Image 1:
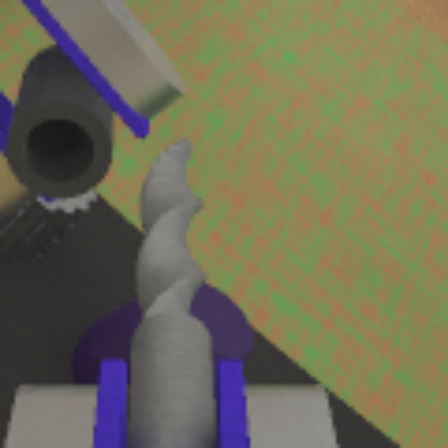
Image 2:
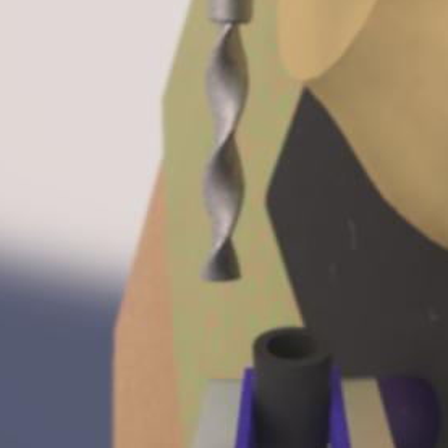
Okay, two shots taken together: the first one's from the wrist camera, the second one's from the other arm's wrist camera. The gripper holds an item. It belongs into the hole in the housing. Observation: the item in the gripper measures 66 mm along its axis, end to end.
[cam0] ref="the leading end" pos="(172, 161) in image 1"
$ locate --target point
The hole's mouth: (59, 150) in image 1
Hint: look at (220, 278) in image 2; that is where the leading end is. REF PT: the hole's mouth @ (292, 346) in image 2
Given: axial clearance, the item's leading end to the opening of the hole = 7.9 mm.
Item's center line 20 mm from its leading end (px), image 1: (171, 250)
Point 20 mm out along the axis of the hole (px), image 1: (48, 224)
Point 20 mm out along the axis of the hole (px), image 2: (293, 214)
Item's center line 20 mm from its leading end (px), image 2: (224, 142)
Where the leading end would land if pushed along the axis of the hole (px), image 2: (222, 325)
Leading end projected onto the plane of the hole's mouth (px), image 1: (170, 135)
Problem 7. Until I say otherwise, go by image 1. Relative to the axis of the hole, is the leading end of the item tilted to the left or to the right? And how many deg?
1° right
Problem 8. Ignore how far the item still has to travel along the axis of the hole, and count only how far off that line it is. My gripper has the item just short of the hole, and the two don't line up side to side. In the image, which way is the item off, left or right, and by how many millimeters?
Right, 11.2 mm
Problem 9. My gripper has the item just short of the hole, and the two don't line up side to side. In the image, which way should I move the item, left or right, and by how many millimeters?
Left, 11.2 mm
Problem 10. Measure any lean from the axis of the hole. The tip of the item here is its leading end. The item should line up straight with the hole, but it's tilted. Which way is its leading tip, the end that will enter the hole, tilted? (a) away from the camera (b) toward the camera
b
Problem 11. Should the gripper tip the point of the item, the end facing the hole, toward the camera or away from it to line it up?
Away from it
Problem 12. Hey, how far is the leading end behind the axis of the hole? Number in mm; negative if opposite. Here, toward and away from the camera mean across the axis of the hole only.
-2.2
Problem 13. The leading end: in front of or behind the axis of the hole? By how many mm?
2.2 mm in front
